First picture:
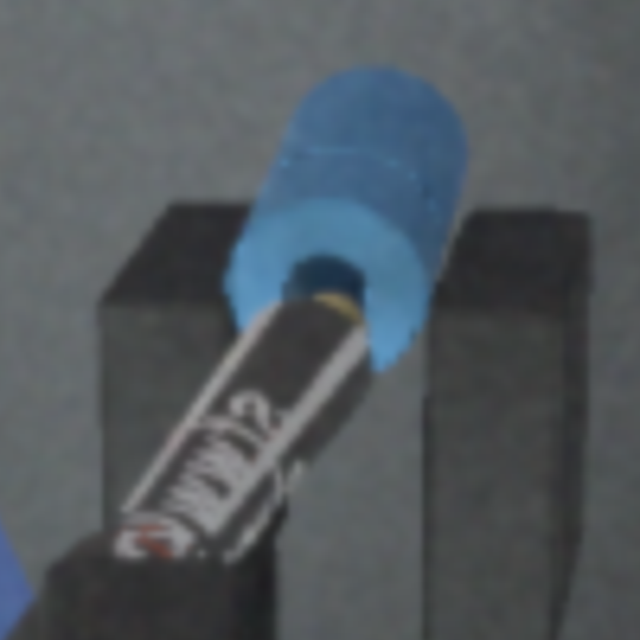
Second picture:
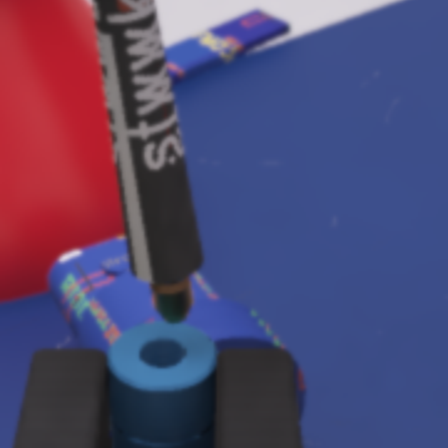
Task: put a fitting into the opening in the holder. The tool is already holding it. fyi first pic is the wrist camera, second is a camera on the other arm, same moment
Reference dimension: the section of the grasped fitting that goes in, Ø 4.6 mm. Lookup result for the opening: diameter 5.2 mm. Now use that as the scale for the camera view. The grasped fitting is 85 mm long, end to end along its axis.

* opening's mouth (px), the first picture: [326, 293]
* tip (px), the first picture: [340, 317]
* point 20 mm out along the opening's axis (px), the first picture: [274, 437]
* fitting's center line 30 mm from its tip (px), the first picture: [188, 520]
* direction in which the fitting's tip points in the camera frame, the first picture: [0.37, -0.40, 0.84]
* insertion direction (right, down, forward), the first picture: [0.25, -0.45, 0.85]
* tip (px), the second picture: [175, 317]
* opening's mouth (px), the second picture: [162, 352]
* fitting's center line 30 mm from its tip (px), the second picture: [134, 67]
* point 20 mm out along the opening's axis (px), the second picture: [158, 202]
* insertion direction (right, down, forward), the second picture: [0.00, 0.78, 0.62]
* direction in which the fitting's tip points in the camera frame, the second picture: [0.13, 0.81, 0.58]
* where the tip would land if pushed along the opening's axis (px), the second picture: [176, 349]
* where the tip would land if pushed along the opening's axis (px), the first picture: [351, 286]
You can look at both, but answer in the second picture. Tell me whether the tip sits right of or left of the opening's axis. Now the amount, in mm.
right, 2 mm
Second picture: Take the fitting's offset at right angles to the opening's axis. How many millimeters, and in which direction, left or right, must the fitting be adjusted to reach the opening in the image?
2 mm, left
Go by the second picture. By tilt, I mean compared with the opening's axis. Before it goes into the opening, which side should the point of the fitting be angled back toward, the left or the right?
It should be angled back toward the left.
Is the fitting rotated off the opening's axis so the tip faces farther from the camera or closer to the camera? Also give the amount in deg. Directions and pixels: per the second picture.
closer, 3 degrees
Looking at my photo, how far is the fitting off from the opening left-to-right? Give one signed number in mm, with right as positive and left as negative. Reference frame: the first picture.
+1 mm
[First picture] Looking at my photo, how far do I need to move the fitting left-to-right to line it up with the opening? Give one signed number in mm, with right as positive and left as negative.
-1 mm
